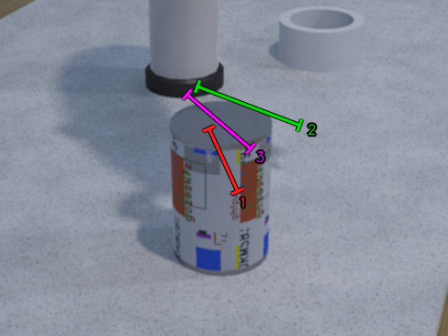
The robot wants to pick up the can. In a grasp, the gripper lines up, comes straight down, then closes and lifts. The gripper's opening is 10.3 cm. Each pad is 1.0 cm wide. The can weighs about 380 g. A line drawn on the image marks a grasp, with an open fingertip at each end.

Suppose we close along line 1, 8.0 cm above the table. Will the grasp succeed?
Yes
